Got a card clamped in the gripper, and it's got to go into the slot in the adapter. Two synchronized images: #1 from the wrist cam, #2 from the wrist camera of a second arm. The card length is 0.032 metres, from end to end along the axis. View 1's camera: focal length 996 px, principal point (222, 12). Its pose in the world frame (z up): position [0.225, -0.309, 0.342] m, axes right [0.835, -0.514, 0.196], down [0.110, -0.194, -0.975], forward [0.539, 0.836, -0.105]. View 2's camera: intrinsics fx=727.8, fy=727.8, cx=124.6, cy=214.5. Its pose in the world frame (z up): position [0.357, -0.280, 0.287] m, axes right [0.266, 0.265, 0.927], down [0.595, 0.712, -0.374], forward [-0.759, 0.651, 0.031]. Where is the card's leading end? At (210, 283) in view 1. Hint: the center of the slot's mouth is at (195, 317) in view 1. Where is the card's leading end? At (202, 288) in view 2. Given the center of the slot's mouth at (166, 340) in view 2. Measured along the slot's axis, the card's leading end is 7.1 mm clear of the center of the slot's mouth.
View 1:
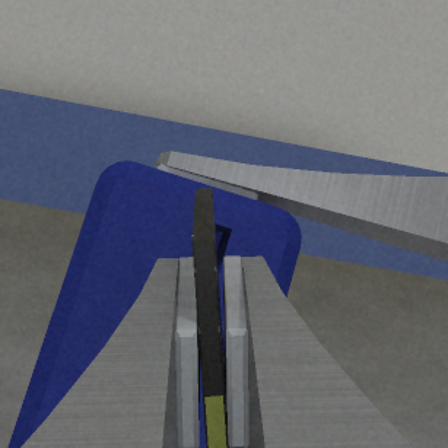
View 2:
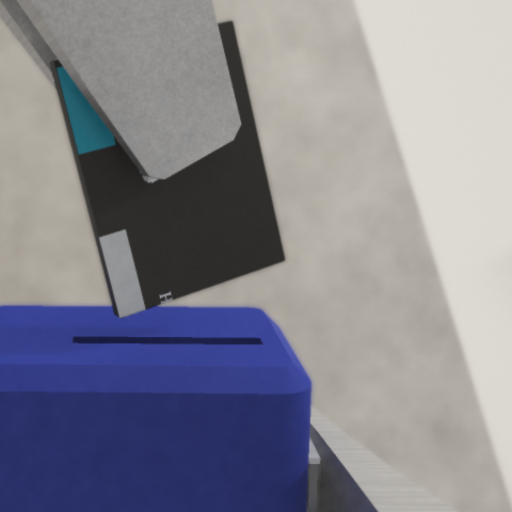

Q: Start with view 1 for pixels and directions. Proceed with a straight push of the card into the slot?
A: Not yet. Tilt the card's tail end 4.6° right and 13.2° up in the image, pivoting on its leading end. Twist it 21.7° clockwise, as seen from its tail end. Move the card 1.4 mm left and 4.3 mm down in the image. Then guide it straight in.
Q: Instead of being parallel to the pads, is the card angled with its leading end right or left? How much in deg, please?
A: 0.0°
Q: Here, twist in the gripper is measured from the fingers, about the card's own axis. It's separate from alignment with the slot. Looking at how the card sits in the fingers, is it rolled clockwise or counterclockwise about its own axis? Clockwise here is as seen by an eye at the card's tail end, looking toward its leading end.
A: Counterclockwise
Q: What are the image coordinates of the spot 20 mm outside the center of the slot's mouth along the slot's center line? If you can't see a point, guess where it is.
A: (208, 325)
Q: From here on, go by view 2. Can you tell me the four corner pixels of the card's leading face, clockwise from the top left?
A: (114, 316), (277, 259), (286, 261), (120, 319)
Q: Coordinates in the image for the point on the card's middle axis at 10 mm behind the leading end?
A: (185, 213)
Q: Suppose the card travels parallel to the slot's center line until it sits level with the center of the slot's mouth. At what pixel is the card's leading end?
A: (201, 340)
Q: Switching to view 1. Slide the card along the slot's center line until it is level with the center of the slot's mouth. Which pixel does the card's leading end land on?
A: (206, 283)
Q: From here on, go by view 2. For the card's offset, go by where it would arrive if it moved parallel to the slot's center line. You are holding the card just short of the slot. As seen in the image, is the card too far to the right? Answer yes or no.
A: Yes
